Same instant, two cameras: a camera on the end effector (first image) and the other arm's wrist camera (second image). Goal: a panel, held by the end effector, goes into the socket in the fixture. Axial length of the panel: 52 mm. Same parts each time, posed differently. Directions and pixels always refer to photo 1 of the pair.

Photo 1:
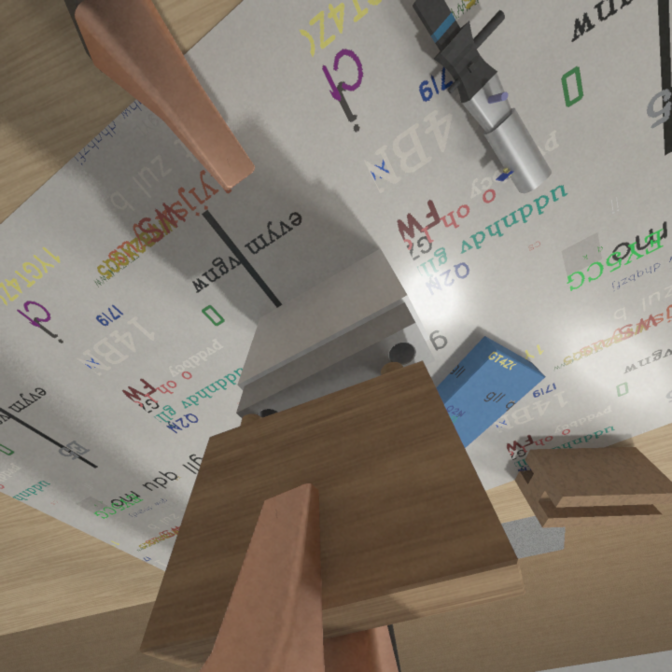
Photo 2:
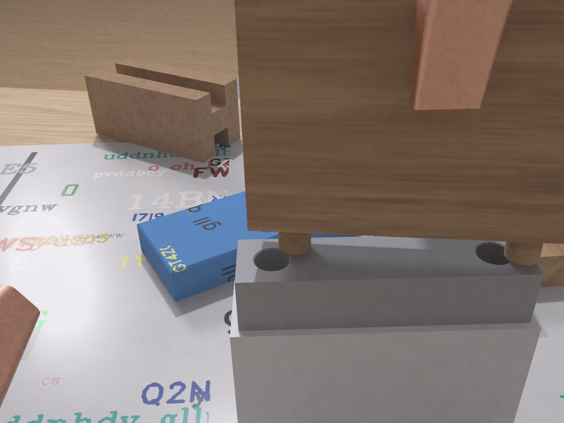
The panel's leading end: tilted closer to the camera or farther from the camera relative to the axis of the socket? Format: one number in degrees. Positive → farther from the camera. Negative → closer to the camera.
-2
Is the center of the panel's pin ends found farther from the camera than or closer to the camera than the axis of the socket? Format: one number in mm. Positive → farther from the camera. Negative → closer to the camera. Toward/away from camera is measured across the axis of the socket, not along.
2.6
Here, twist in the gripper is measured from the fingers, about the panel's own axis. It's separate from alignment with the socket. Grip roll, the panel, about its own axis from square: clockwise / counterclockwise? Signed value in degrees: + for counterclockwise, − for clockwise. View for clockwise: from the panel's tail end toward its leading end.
-7
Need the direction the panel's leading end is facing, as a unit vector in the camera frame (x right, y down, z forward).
[-0.06, -0.55, 0.83]

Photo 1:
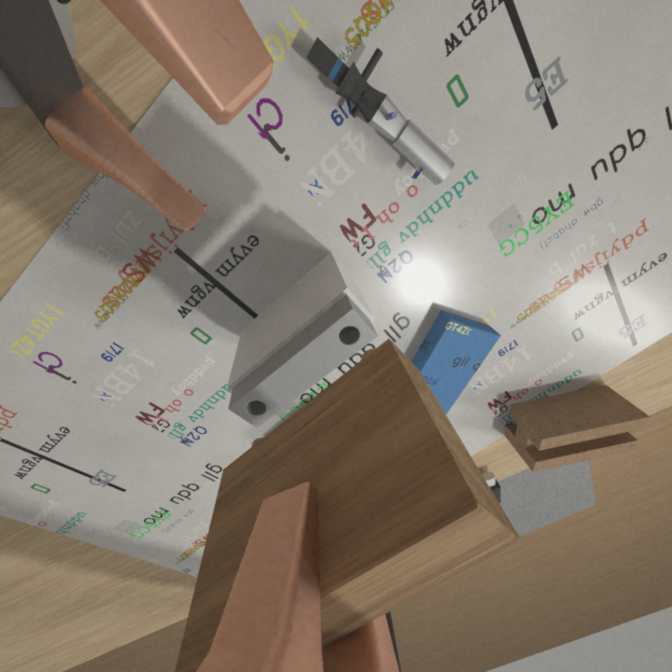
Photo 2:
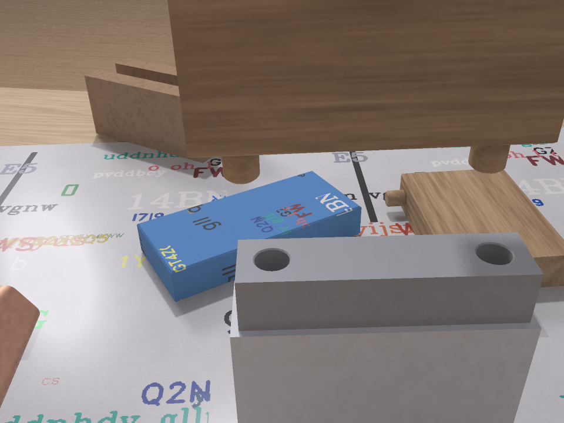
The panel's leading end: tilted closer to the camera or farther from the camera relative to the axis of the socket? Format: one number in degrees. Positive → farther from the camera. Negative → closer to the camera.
2
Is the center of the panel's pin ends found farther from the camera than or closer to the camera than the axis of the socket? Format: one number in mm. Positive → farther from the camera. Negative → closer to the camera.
-3.3
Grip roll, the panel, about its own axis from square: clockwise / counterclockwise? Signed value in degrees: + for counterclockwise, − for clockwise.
11
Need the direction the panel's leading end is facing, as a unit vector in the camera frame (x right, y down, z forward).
[-0.11, -0.47, 0.88]

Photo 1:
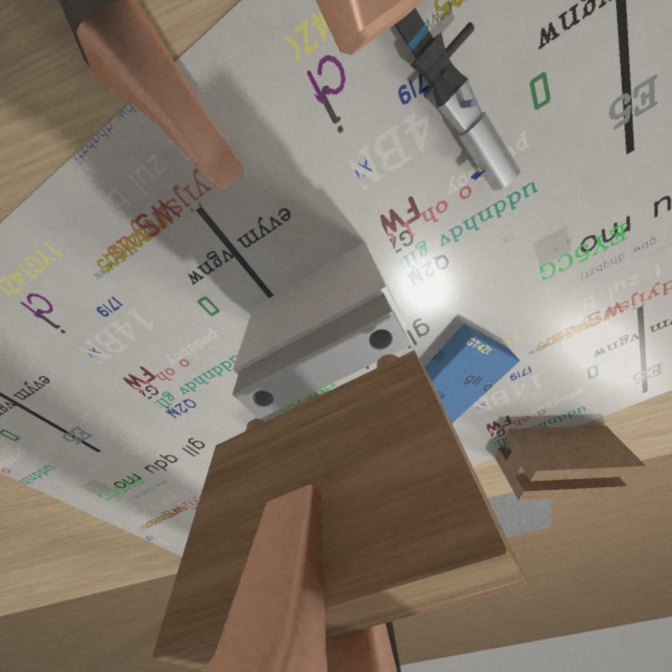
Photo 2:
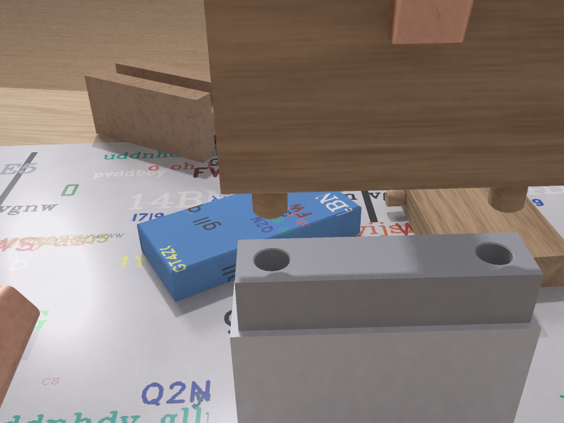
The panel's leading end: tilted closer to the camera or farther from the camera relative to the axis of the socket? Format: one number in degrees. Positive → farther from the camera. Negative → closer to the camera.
0
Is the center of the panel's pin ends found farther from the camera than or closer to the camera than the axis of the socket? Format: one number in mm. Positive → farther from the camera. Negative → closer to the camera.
0.0
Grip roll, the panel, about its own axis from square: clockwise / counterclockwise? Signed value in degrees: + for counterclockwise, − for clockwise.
0
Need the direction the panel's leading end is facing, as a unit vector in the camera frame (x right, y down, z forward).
[-0.06, -0.55, 0.83]

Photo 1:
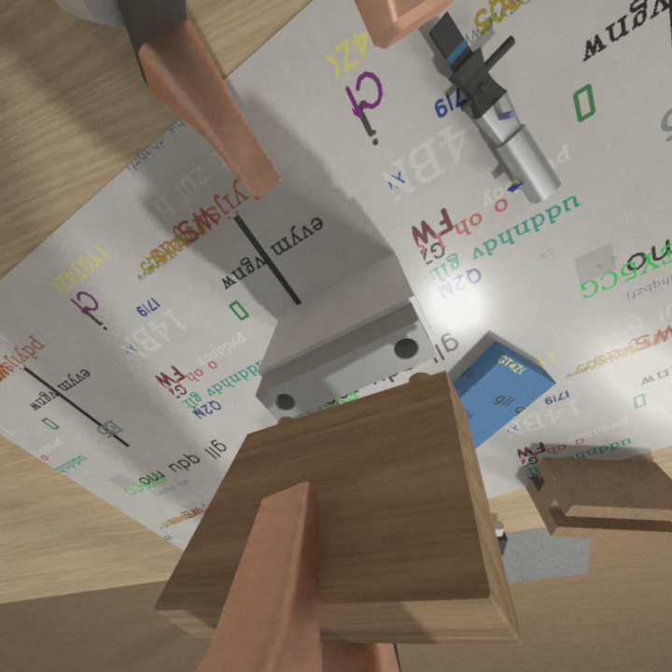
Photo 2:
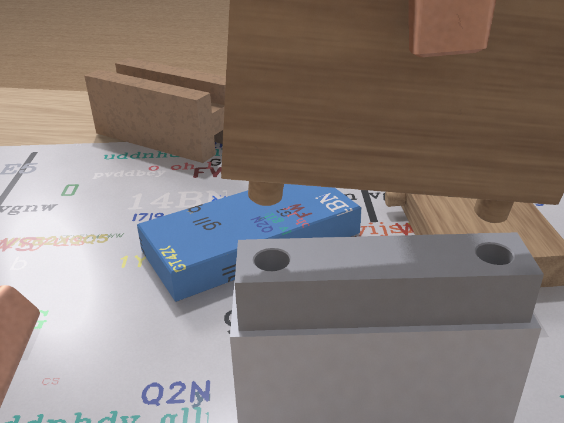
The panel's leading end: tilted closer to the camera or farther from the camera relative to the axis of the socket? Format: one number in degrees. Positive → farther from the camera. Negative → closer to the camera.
0
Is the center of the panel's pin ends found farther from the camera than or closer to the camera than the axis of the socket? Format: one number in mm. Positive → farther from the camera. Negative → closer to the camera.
1.9
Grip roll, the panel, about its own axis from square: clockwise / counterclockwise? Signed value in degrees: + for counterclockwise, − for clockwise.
1
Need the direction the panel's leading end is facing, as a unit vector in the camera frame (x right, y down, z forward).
[0.18, -0.50, 0.85]

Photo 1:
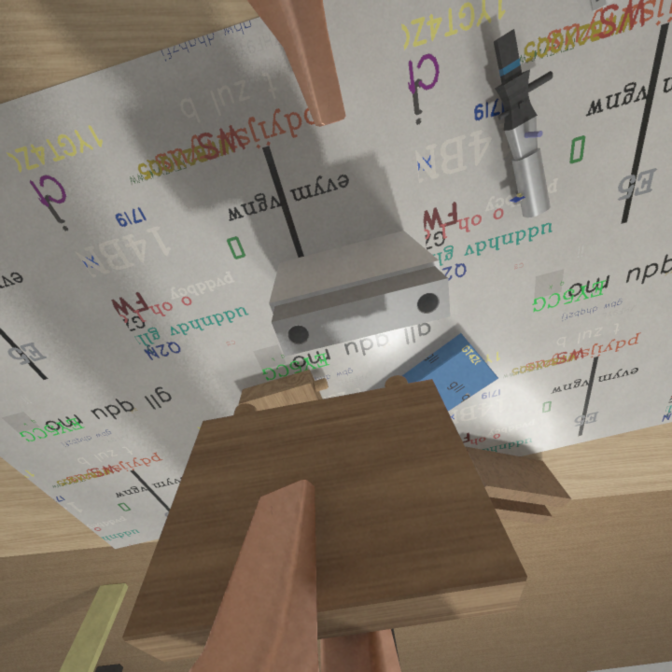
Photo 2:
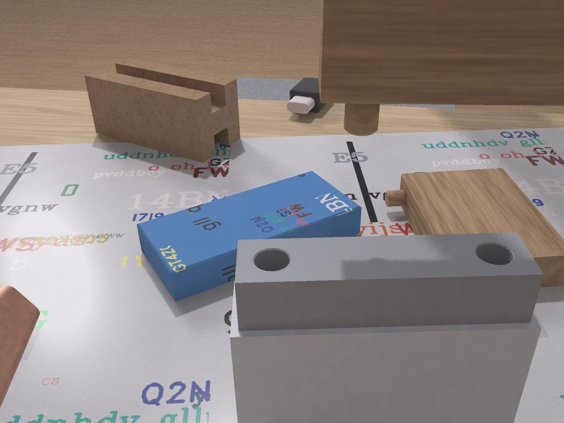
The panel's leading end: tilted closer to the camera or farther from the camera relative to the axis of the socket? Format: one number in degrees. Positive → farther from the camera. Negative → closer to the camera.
-3
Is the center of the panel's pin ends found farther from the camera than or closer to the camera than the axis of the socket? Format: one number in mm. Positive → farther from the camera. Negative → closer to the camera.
11.1
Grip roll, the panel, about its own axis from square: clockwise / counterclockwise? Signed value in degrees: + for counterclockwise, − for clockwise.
-20
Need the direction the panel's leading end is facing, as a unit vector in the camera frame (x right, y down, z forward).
[-0.06, -0.55, 0.83]

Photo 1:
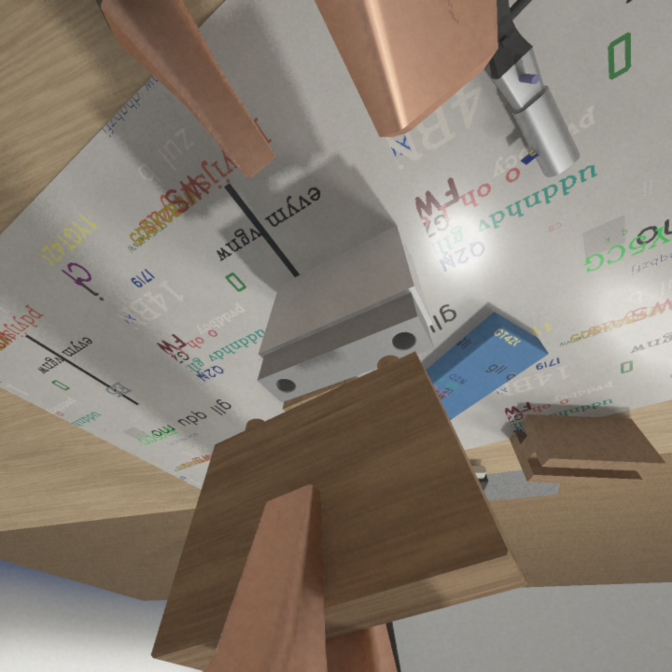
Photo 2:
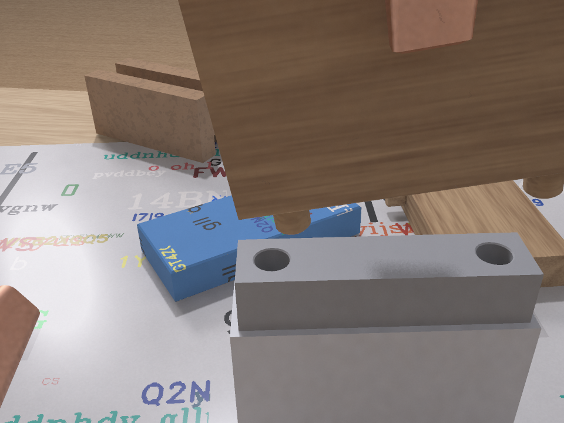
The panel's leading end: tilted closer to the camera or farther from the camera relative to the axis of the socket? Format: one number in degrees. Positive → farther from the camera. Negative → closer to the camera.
8
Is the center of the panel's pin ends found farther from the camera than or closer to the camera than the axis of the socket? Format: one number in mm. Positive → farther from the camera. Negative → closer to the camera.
-1.7
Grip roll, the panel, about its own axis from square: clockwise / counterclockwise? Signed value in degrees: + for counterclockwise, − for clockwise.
-1
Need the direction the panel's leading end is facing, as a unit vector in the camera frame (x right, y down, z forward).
[-0.06, -0.55, 0.83]
